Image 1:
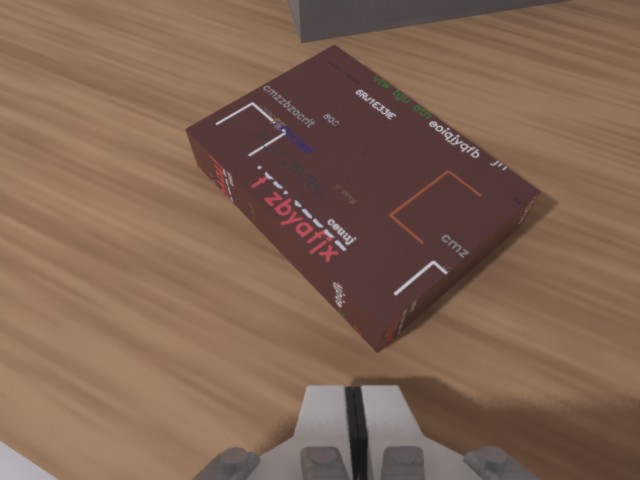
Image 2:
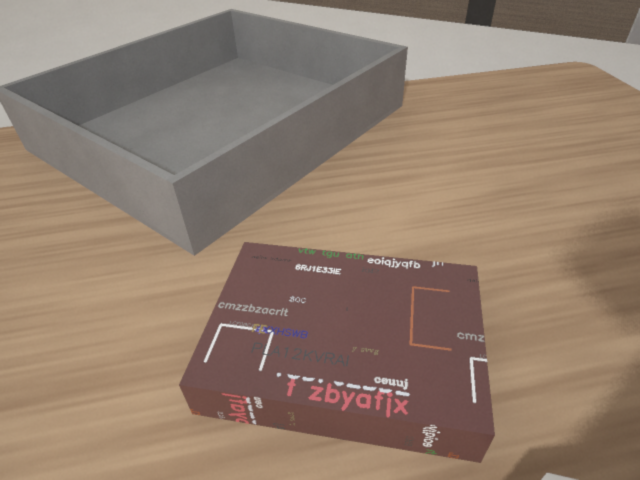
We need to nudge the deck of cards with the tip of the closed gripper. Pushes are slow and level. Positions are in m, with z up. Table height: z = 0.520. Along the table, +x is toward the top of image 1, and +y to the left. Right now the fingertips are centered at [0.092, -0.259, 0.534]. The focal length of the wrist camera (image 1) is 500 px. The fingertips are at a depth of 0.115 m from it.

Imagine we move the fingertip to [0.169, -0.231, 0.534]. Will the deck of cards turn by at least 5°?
Yes.
